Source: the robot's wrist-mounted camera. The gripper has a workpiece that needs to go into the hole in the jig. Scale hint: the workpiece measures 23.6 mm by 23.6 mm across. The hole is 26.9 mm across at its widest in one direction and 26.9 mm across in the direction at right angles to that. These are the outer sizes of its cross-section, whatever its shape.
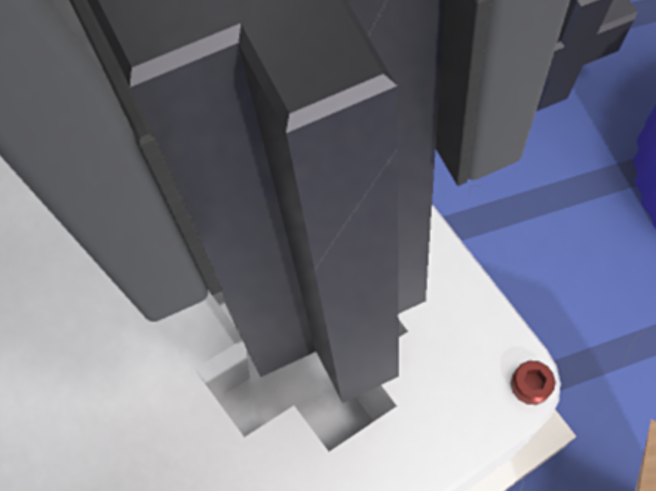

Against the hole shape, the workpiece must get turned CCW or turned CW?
CCW

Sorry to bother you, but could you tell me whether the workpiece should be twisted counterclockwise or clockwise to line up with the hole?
Counterclockwise

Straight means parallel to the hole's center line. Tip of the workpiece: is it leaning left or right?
Right.

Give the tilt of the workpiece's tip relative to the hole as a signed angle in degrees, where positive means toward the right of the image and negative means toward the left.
+7.6°

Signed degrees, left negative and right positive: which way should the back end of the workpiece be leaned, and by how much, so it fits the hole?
+7.6°

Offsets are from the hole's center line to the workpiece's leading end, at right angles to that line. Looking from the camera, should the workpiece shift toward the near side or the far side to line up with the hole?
Near side

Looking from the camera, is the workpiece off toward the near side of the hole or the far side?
Far side

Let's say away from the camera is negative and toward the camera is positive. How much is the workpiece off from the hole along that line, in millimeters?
-3.2 mm

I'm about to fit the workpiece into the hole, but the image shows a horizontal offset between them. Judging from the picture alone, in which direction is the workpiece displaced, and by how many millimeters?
Right, 3.3 mm.

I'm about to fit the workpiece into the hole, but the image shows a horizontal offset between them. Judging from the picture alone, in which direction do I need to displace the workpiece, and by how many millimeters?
Left, 3.3 mm.

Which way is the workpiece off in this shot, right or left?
It's off to the right.
